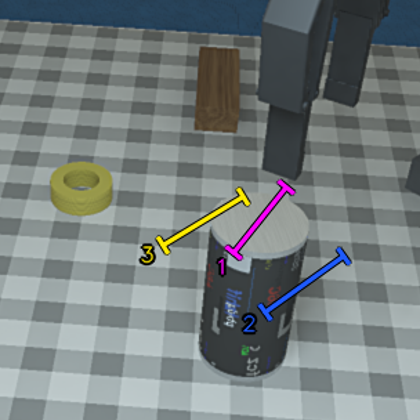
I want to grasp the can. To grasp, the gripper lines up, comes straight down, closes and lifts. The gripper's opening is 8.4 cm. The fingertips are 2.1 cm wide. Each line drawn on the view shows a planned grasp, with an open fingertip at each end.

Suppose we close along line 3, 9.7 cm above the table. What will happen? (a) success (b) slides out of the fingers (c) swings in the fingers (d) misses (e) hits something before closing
d
